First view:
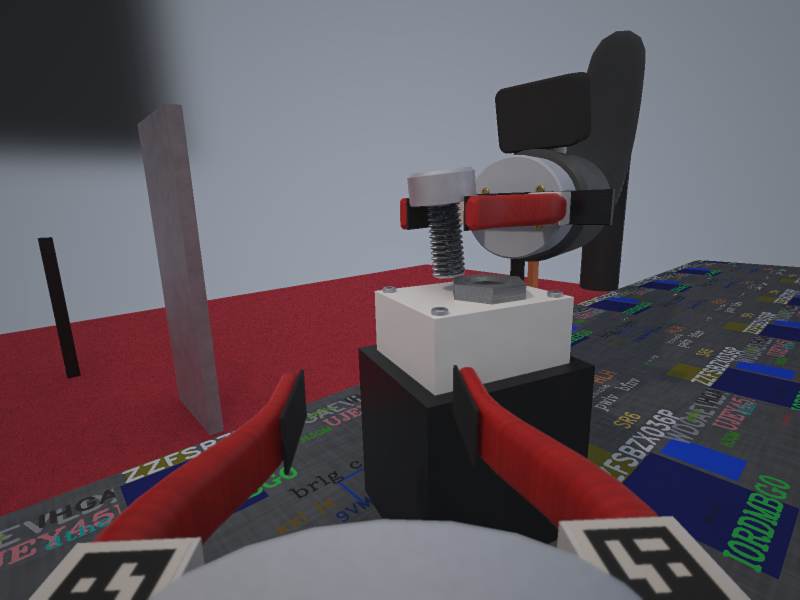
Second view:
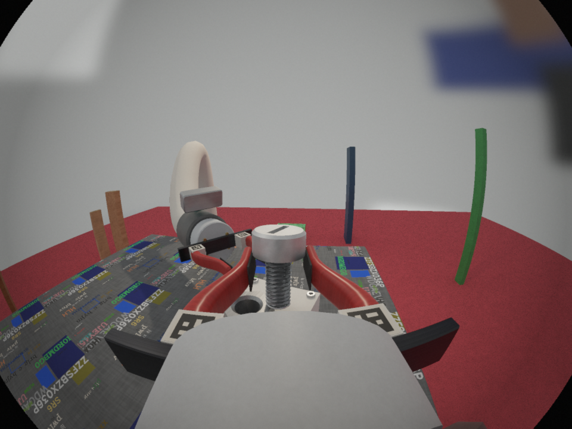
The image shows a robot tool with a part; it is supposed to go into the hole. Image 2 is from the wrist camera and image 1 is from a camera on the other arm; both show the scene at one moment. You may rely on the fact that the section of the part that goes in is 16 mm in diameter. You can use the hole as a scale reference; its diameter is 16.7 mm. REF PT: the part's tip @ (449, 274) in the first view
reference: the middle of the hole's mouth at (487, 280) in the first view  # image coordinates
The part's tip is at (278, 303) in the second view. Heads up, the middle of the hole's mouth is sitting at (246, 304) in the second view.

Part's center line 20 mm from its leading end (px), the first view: (445, 233)
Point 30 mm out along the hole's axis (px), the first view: (489, 212)
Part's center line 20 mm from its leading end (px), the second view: (278, 275)
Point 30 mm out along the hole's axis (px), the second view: (241, 263)
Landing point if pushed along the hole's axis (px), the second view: (278, 304)
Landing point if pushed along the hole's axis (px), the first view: (449, 276)
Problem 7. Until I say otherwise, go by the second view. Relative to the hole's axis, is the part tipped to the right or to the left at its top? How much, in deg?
2.9° right
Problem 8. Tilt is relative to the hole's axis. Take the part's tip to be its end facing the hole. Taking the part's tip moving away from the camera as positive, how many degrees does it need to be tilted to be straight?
5.0°
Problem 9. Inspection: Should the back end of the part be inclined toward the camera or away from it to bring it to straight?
The back end should be inclined 5.0° toward the camera.
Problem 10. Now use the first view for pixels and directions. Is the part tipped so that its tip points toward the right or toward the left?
Its tip points toward the right.
